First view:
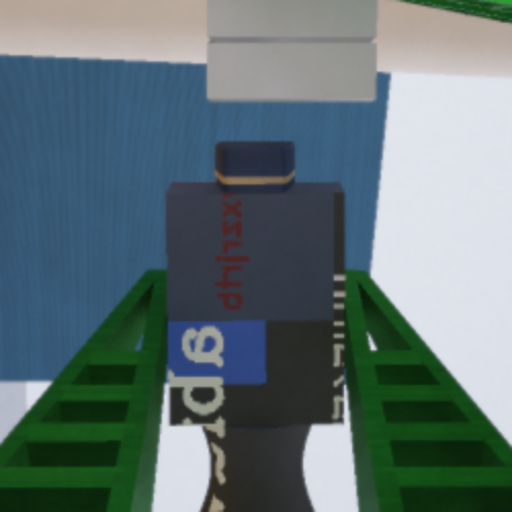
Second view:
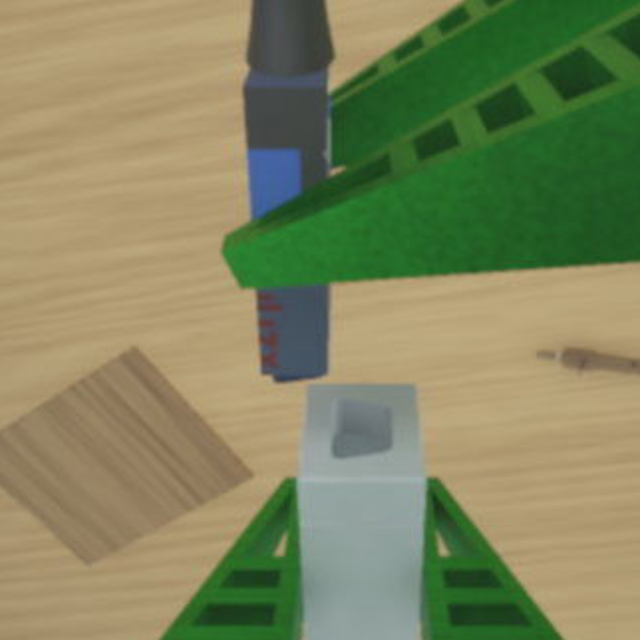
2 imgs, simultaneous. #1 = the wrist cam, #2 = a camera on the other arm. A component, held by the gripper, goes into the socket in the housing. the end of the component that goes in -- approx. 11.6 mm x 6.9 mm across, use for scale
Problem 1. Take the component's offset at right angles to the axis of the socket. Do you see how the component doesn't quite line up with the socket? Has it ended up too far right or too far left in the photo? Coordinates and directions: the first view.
It's ended up too far left.
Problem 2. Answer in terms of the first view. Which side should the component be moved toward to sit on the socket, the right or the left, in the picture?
right
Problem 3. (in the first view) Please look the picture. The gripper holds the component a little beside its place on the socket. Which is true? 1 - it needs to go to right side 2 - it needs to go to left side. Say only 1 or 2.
1
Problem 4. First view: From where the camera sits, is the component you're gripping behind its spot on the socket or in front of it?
Behind
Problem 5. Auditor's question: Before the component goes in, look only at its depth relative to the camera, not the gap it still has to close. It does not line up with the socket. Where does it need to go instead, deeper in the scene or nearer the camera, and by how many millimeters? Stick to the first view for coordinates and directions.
Nearer the camera, 8 mm
